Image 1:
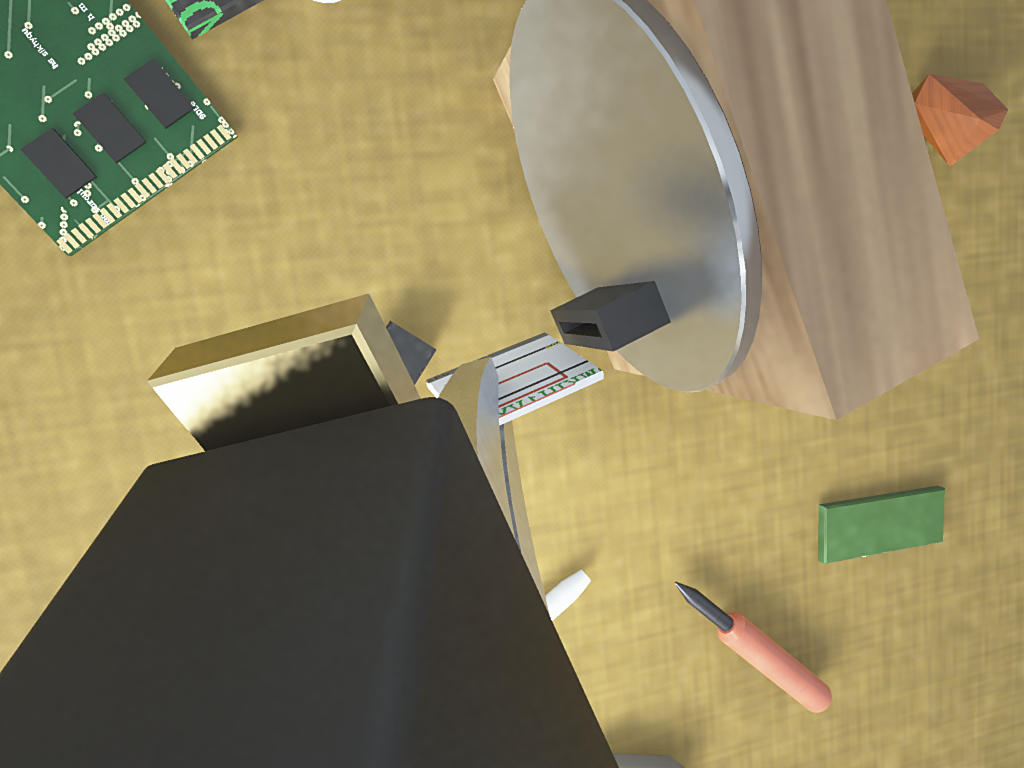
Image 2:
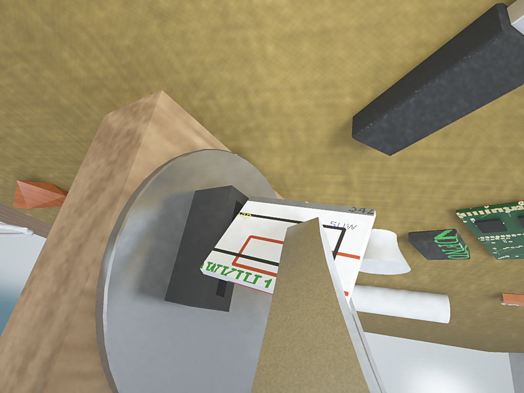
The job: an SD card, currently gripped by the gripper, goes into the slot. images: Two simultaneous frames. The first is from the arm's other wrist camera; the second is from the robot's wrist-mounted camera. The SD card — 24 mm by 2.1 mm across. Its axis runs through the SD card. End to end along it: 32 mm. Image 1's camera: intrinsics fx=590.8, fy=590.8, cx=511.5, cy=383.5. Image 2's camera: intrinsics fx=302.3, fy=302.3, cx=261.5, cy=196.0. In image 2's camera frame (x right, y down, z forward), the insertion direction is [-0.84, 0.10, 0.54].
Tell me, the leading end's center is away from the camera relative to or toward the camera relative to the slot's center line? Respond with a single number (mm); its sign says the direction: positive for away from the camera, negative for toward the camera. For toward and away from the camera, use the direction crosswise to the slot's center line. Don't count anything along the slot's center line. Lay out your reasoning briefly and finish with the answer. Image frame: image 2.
Image 2: leading end at (228, 231), slot at (230, 246)
Image 1: leading end at (572, 353), slot at (578, 328)
Let g be the gap along the axis, d the offset away from image 2's camera, and s the offset downward in image 2
s ≈ -3.8 mm
In image 2 it looks -0.4 mm out along the axis: 0.77 g + 0.63 d + 0.02 s = -0.4
In image 1 it looks 4.5 mm across the axis (down is positive): -0.99 d - 0.16 s = 4.5
Solving: g = 2.8 mm, d = -3.9 mm
Answer: -3.9
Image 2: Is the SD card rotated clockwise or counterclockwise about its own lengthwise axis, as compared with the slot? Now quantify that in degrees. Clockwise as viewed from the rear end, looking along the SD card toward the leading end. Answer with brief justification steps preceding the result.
Across its leading end, its midline runs from (201, 270) to (251, 198)
Matched to the slot, that would run from (211, 279) to (244, 187)
So it's rolled about 23° clockwise
Answer: Clockwise, 23 degrees
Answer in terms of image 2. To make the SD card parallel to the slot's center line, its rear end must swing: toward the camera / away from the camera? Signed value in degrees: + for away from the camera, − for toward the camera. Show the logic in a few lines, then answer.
If it were straight, the SD card would be seen about 51° from end-on
It's seen about 53° from end-on
Its rear end leans 53 - 51 = 2° away from the camera, so its leading end points toward the camera
Answer: -2
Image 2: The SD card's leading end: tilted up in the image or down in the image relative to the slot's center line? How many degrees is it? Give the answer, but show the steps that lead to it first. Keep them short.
Leading end at (228, 231)
30 mm back along its center line: (351, 254)
If it were straight, that would be at (350, 226)
The difference has a component of 28.9 px down in the image
At about 5.27 px/mm, that's 28.9 / 5.27 = 5.5 mm
Its rear end leans asin(5.5 / 30) = 11° that way, so its leading end points up in the image
Answer: Up, 11 degrees
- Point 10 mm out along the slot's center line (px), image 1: (539, 348)
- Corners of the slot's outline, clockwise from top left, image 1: (558, 321), (596, 323), (602, 337), (563, 333)
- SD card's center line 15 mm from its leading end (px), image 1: (516, 377)
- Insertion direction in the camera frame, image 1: [0.88, -0.44, 0.16]
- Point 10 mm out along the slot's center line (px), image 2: (262, 246)
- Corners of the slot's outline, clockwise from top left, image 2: (236, 200), (242, 204), (223, 297), (215, 294)
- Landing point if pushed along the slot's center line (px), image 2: (220, 231)
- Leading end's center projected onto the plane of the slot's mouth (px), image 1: (583, 348)
